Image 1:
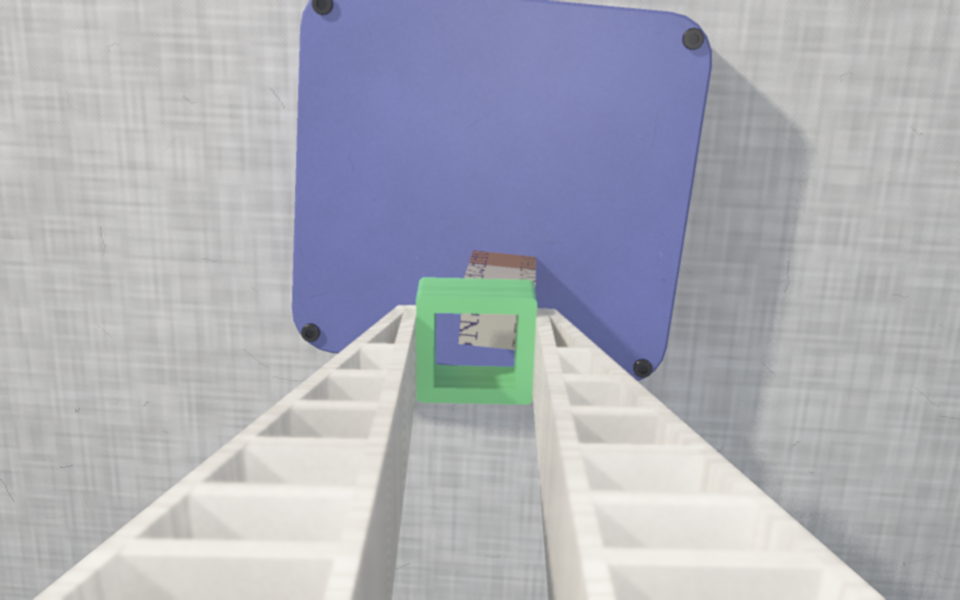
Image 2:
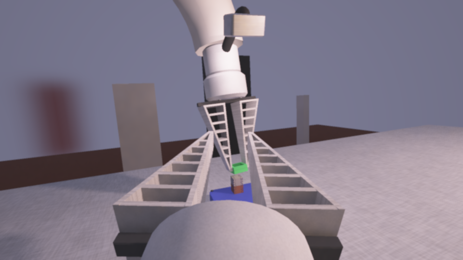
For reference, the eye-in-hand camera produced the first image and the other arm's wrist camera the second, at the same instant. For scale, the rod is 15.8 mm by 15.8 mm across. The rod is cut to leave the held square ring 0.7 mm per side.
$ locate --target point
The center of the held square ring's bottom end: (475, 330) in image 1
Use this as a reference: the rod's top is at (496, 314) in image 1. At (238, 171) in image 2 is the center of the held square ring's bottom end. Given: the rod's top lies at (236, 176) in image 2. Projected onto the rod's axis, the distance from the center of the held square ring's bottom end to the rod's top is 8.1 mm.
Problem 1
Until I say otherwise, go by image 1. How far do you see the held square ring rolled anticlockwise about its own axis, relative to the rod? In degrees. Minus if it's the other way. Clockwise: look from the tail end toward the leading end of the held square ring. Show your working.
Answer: Across its leading end, its midline runs from (419, 329) to (532, 331)
Matched to the rod, that would run from (419, 325) to (531, 334)
So it's rolled about 4° anticlockwise
=> 4
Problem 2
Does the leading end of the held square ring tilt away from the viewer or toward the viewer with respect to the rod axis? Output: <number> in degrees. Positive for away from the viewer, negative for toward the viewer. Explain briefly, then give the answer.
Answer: If it were straight, the held square ring would be seen about 19° from end-on
It's seen about 25° from end-on
Its tail end leans 25 - 19 = 6° away from the viewer, so its leading end points toward the viewer
=> -6
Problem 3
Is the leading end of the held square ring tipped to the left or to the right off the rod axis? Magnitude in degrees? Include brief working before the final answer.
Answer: Leading end at (475, 330)
10 mm back along its center line: (475, 350)
If it were straight, that would be at (472, 345)
The difference has a component of 3.8 px to the right
At about 4.86 px/mm, that's 3.8 / 4.86 = 0.8 mm
Its tail end leans asin(0.8 / 10) = 5° that way, so its leading end points to the left
=> left, 5 degrees
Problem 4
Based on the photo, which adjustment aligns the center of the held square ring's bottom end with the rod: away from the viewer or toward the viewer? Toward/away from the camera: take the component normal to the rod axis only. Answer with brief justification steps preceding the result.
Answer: Image 1: leading end at (475, 330), rod at (496, 314)
Image 2: leading end at (238, 171), rod at (236, 176)
Let g be the gap along the axis, d the offset away from image 1's camera, and s the offset to the right in image 1
s ≈ -3.8 mm
In image 1 it looks 4.1 mm out along the axis: 0.31 g + 0.95 d + 0.03 s = 4.1
In image 2 it looks 8.5 mm out along the axis: 0.93 g + 0.35 d - 0.09 s = 8.5
Solving: g = 8.1 mm, d = 1.8 mm
=> toward
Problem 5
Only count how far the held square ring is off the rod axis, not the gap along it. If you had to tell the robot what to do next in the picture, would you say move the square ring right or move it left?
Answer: I'd say move it right.
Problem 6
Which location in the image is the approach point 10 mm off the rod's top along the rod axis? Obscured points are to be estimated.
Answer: (494, 328)
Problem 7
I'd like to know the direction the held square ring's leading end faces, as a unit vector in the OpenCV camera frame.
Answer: [0.00, -0.39, 0.92]
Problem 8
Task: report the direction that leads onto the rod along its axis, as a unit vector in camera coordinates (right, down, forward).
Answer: [0.07, -0.29, 0.96]
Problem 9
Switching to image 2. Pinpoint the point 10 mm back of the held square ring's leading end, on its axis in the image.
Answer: (237, 165)
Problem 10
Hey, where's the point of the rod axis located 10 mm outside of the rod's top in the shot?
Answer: (236, 170)
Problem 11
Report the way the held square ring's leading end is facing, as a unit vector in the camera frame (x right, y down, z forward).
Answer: [0.15, 0.99, 0.07]
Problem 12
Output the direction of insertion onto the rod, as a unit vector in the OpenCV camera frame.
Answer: [0.05, 0.99, 0.15]
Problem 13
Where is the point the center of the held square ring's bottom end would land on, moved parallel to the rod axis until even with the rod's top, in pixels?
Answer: (238, 175)
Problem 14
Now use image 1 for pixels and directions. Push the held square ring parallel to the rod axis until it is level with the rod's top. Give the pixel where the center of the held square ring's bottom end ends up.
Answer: (478, 318)
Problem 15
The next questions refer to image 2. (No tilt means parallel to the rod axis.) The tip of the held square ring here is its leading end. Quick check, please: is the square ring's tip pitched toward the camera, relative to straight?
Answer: Yes
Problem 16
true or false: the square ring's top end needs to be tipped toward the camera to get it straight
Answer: true
